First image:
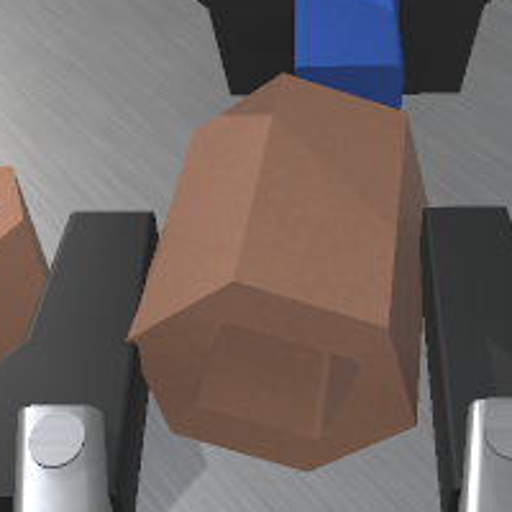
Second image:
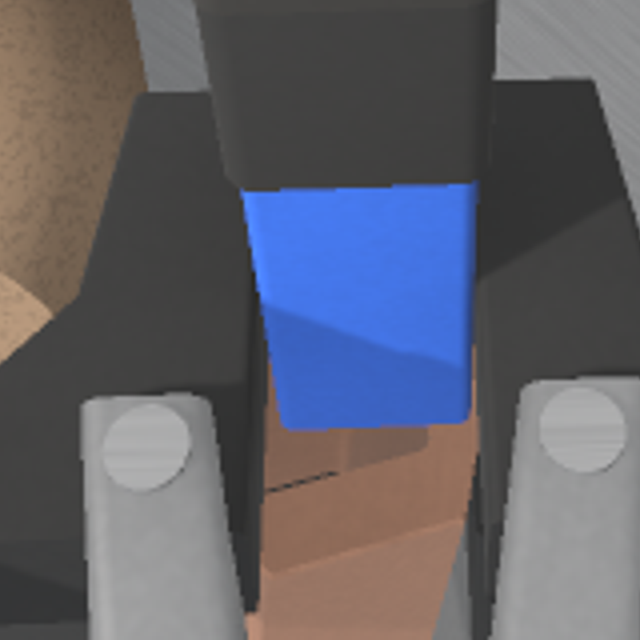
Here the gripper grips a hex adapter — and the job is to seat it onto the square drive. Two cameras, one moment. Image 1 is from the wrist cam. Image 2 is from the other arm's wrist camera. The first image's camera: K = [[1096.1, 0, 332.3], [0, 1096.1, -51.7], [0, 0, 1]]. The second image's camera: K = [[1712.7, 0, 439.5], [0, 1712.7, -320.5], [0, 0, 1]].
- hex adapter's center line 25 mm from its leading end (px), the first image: (278, 356)
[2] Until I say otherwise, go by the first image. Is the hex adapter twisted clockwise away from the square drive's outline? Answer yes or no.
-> Yes
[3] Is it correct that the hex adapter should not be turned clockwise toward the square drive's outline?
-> Yes
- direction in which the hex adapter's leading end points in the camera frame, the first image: [0.11, -0.54, 0.83]
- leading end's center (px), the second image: (319, 386)
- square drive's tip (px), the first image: (348, 103)
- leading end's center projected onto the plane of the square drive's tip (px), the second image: (312, 331)
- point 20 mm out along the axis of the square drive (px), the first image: (353, 245)
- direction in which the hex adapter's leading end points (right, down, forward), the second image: [0.13, -0.78, -0.61]
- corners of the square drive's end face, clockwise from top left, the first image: (293, 66), (403, 65), (399, 137), (295, 138)
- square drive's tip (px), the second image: (374, 333)
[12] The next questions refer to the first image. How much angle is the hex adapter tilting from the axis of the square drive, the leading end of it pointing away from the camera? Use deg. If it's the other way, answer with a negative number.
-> +7
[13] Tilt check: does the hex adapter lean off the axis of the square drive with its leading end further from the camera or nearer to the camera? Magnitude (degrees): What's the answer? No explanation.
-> further, 7 degrees
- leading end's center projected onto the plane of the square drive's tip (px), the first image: (312, 105)
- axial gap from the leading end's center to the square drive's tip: 9.2 mm
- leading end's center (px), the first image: (312, 166)
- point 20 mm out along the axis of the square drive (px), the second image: (382, 446)
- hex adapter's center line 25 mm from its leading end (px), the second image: (293, 548)
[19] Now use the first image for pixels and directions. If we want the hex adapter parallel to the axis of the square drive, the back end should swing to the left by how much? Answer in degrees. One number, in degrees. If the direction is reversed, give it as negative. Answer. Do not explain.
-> -8
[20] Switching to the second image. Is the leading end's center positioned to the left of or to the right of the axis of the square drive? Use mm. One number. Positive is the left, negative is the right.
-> +4.2
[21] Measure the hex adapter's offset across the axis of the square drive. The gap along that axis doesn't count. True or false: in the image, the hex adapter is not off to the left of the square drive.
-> False
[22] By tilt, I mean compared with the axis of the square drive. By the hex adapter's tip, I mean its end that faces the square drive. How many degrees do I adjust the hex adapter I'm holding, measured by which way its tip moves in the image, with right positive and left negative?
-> -8°
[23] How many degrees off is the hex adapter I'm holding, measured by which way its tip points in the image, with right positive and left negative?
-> 8°
